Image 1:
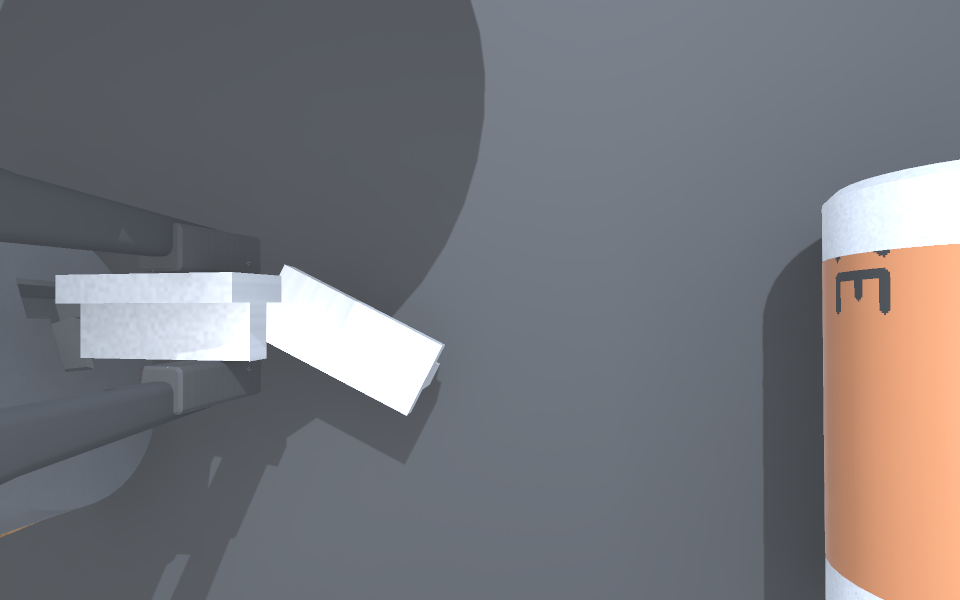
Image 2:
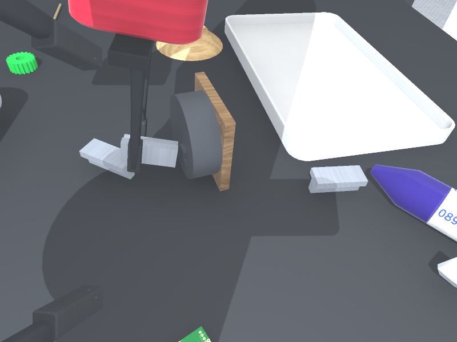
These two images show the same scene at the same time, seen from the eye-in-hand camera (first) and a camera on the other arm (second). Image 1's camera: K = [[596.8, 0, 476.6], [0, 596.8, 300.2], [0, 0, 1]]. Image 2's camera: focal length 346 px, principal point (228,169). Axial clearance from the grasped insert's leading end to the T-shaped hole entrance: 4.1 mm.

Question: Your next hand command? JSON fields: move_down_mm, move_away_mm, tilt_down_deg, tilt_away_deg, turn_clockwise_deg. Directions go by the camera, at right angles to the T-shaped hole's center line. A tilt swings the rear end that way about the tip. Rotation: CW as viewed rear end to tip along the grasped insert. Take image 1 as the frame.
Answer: {"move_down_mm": 0.1, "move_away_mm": -1.6, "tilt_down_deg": -16, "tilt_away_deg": 14, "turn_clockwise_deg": 1}
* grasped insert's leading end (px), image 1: (91,316)
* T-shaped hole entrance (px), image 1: (67,325)
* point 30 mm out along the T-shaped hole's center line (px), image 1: (212,275)
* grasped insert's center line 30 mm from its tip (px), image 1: (229,316)
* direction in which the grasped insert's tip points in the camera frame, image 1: [-0.98, 0.00, 0.21]
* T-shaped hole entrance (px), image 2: (182,148)
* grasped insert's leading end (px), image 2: (177,151)
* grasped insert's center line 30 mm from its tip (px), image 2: (131,145)
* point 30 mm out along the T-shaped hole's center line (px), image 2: (138,157)
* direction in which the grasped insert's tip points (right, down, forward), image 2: [0.97, 0.13, 0.18]
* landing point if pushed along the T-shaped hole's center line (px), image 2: (182,150)
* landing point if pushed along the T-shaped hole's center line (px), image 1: (72,323)

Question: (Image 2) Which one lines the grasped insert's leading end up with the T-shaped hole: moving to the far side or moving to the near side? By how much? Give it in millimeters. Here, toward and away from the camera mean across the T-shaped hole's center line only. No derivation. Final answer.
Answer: near side, 0.7 mm

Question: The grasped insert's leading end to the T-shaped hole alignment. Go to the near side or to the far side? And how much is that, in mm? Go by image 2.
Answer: near side, 0.7 mm

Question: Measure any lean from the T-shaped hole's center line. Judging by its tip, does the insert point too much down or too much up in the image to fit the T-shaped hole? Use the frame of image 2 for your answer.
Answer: down

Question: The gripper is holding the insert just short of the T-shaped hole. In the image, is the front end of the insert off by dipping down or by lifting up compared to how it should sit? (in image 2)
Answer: down
